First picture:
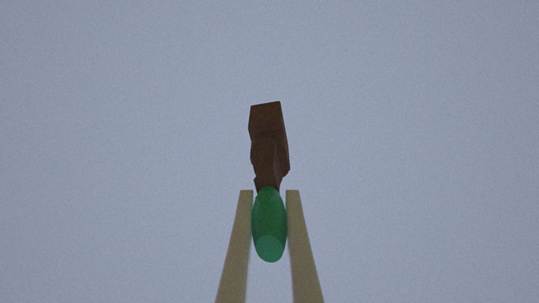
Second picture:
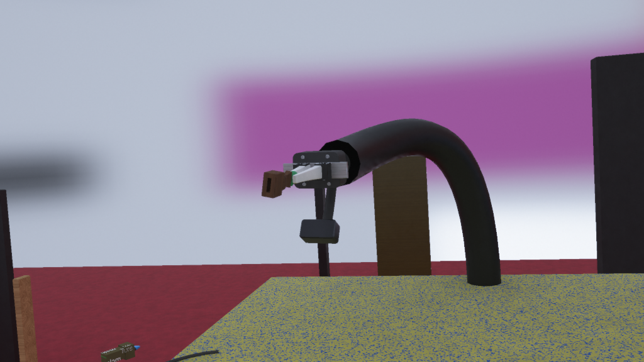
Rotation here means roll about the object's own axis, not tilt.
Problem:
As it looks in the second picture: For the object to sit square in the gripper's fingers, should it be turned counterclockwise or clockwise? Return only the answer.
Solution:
Counterclockwise

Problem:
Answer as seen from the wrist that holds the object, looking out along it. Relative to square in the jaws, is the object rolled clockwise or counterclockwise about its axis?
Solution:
Counterclockwise

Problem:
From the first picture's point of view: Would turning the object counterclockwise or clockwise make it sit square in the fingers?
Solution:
Clockwise
